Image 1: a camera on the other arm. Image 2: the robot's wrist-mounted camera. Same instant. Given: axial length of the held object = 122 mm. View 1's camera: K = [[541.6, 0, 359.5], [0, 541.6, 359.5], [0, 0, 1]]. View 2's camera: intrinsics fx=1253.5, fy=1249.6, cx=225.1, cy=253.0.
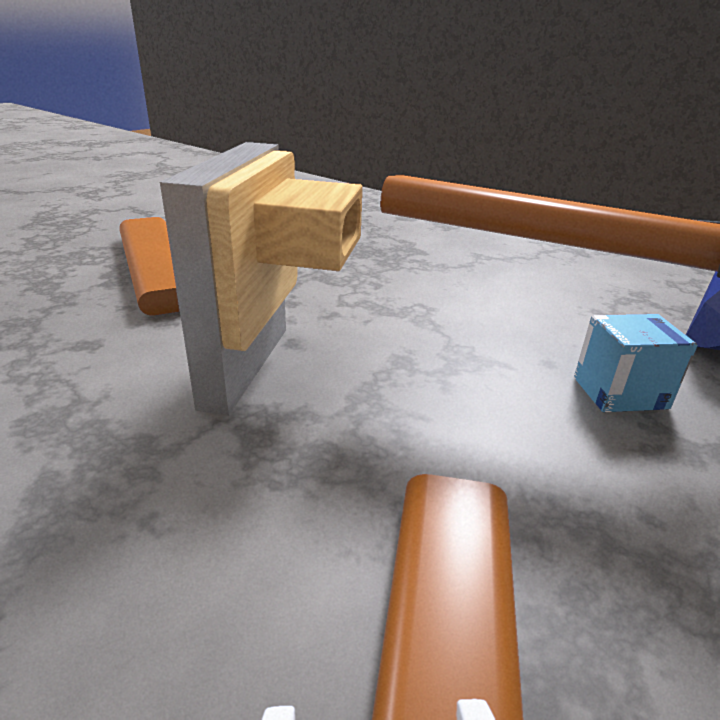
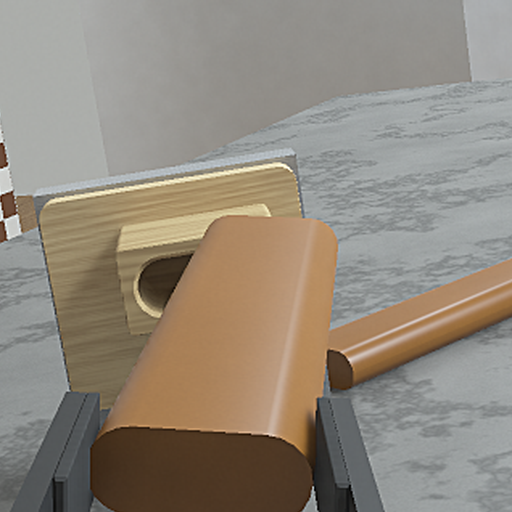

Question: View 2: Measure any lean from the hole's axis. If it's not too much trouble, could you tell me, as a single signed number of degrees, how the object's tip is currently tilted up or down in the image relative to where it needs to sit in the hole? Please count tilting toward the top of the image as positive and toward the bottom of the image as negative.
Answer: +3.2°
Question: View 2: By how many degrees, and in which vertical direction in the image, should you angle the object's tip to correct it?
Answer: 3.2° down
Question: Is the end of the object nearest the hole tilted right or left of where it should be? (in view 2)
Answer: right
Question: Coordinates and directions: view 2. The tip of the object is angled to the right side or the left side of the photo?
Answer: It is angled to the right side.
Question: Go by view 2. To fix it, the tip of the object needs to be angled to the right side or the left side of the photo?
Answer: It needs to be angled to the left side.
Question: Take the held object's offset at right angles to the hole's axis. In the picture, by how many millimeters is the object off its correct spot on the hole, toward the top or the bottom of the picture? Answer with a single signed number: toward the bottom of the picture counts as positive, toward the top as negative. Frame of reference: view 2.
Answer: -11 mm
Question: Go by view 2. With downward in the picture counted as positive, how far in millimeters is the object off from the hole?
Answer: -11 mm
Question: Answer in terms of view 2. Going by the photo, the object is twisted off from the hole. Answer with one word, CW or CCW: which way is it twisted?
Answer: CW
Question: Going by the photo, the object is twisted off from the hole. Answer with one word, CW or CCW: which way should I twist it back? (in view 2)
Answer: CCW
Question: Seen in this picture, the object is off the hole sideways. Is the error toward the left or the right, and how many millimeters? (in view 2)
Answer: Toward the right, 15 mm
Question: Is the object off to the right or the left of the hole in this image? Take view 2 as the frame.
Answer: The right
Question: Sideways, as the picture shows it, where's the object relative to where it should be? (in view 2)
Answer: Too far right
